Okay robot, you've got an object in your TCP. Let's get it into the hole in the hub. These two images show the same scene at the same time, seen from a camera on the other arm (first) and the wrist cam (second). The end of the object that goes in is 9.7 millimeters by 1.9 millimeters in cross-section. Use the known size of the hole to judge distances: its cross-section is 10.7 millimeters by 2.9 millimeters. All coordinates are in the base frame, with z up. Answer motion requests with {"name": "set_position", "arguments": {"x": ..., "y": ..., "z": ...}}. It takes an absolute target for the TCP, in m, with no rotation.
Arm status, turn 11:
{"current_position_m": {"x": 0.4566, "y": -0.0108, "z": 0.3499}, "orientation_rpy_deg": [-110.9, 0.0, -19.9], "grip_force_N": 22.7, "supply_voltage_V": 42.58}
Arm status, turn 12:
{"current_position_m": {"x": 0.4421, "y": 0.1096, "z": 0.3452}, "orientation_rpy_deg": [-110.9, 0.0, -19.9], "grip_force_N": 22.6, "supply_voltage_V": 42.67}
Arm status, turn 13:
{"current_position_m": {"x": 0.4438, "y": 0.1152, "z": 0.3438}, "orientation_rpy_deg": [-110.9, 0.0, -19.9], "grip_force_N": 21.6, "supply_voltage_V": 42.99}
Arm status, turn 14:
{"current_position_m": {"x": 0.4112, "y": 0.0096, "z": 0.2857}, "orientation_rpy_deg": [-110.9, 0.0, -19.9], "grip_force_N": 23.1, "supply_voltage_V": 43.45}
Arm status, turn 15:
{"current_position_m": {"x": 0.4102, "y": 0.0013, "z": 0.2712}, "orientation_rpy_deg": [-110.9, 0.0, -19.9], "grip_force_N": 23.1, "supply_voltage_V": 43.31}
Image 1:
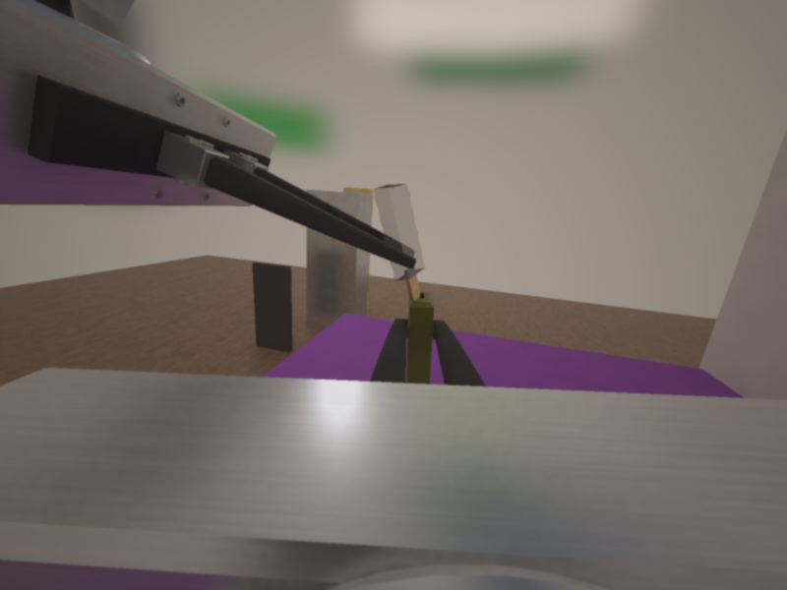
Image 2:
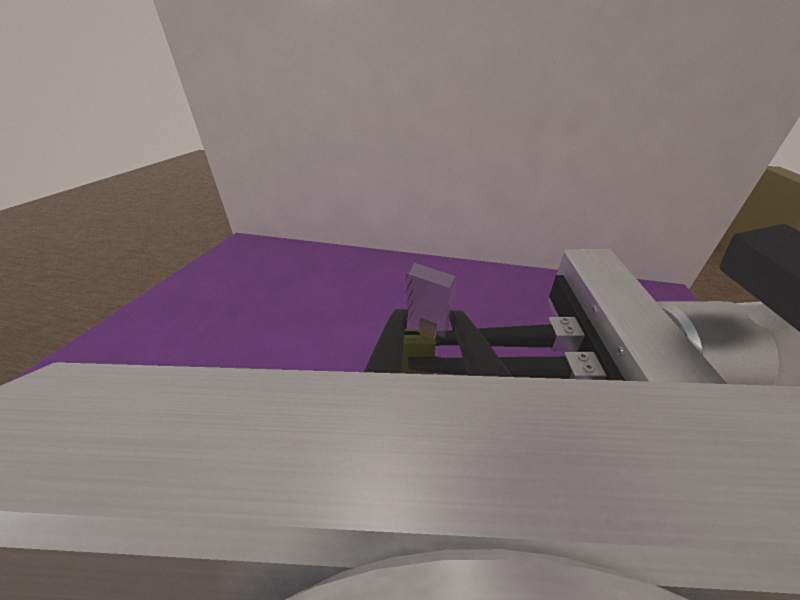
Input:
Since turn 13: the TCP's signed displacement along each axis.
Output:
{"x": -0.0336, "y": -0.1139, "z": -0.0726}
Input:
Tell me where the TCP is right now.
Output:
{"x": 0.4102, "y": 0.0013, "z": 0.2712}
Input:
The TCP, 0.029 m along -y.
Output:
{"name": "set_position", "arguments": {"x": 0.4102, "y": -0.0277, "z": 0.2712}}
